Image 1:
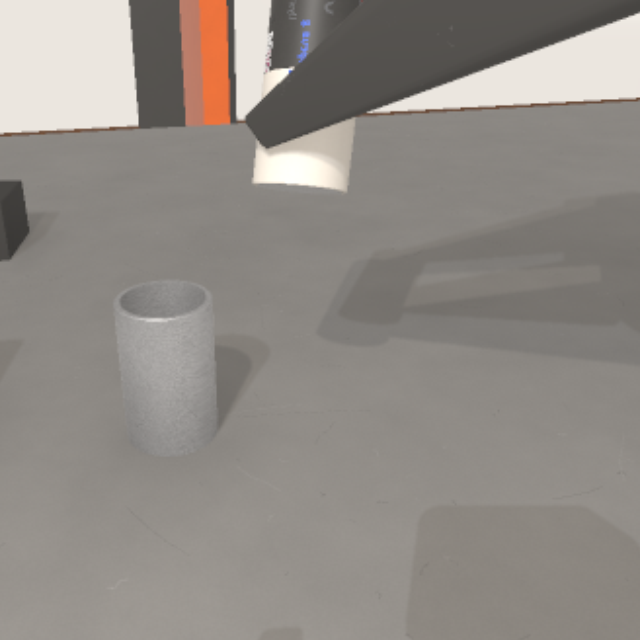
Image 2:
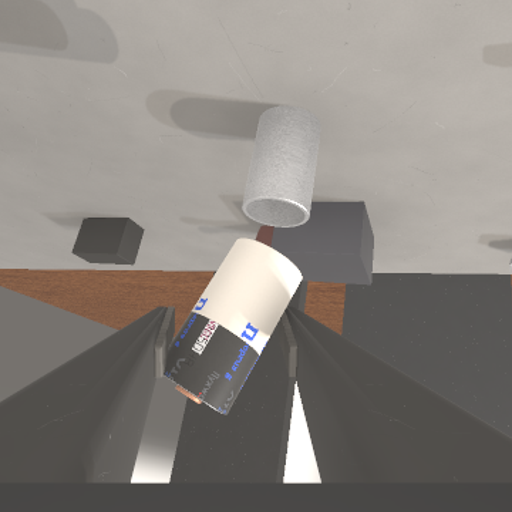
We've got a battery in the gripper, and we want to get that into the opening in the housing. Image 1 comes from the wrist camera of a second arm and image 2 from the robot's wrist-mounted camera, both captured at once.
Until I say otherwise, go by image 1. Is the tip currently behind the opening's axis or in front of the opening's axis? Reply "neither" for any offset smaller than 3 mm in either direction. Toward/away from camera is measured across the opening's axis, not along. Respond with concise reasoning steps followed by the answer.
Image 1: tip at (299, 189), opening at (163, 298)
Image 2: tip at (268, 259), opening at (275, 213)
Let g be the gap along the axis, d the offset away from image 1's camera, and s the offset to the right in image 1
s ≈ 41.5 mm
In image 1 it looks 27.3 mm out along the axis: 0.92 g + 0.4 d - 0.04 s = 27.3
In image 2 it looks 0.4 mm across the axis (right is positive): -0.93 d - 0.37 s = 0.4
Solving: g = 38.8 mm, d = -16.9 mm
Final answer: In front
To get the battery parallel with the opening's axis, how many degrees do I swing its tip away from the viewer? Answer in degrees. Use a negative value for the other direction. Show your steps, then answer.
If it were straight, the battery would be seen about 75° from end-on
It's seen about 94° from end-on
Its rear end leans 94 - 75 = 19° away from the viewer, so its tip points toward the viewer
Final answer: 19
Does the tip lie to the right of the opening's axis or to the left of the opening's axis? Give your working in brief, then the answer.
Tip at (299, 189), opening at (163, 298)
Gap along the axis ≈ 38.9 mm
Pushed straight in, it lands at (297, 316)
Its miss has a component of 133.4 px to the right
Scale that way ≈ 3.21 px/mm
Offset = 133.4 / 3.21 = 41.6 mm
Final answer: Right
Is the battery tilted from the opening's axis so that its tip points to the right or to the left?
Left
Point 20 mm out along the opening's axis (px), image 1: (158, 239)
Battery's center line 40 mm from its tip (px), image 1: (315, 40)
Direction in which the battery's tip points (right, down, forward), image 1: [-0.10, 0.99, 0.11]
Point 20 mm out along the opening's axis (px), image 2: (268, 252)
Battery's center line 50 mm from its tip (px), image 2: (189, 392)
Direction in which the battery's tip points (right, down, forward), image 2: [0.52, -0.78, 0.34]
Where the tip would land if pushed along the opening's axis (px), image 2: (284, 164)
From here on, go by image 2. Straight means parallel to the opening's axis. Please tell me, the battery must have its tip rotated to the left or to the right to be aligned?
To the left.
